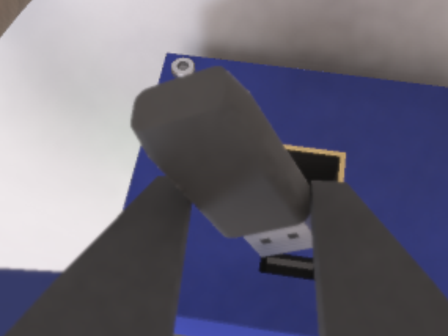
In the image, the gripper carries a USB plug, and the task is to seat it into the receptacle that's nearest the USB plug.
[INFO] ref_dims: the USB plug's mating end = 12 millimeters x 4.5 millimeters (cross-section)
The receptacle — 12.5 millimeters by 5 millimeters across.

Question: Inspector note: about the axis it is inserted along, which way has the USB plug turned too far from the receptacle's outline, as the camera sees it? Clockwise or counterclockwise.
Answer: counterclockwise

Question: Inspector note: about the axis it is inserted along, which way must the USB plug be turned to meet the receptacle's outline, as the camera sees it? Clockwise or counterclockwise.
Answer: clockwise

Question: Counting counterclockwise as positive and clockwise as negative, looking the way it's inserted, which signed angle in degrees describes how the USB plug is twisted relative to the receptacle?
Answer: 8°

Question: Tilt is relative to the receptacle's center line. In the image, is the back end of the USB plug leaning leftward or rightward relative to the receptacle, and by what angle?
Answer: Leftward, 26°

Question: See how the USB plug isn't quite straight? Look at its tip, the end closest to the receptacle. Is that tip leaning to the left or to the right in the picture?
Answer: Right

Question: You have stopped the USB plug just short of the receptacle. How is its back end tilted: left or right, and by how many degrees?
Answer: Left, 26°

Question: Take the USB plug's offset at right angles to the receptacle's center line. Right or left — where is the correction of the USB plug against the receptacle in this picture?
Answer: Right

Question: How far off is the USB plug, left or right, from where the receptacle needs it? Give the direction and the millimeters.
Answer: 0.8 mm left

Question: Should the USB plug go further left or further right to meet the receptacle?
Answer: right
